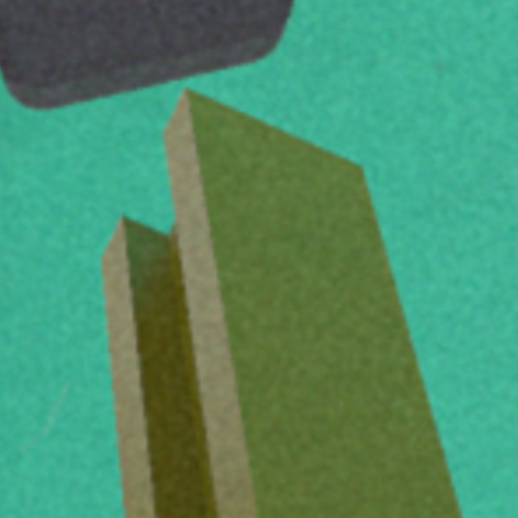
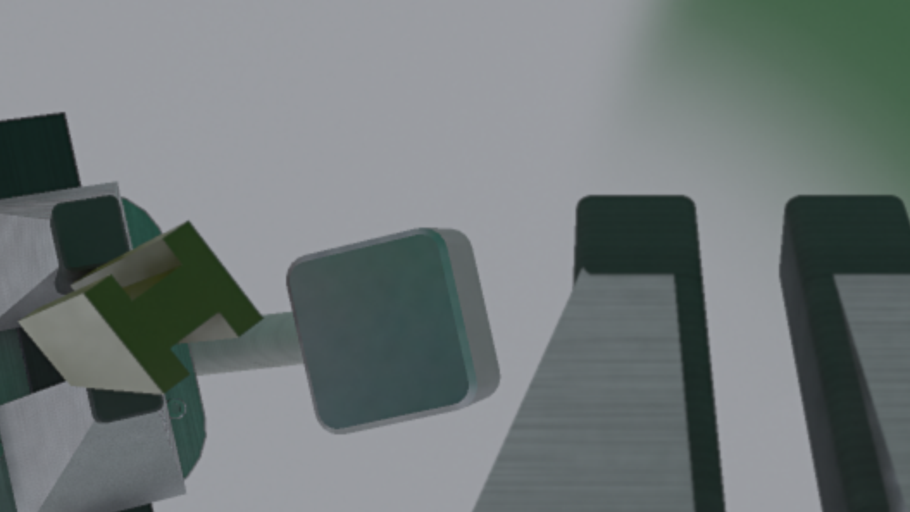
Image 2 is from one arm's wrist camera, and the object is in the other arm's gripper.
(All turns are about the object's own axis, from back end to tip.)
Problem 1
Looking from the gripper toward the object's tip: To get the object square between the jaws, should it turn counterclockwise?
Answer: yes
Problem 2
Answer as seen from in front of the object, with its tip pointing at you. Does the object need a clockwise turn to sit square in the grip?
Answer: yes
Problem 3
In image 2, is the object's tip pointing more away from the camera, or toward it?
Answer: toward
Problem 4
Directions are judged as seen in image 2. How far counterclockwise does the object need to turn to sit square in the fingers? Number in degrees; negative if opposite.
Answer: -26
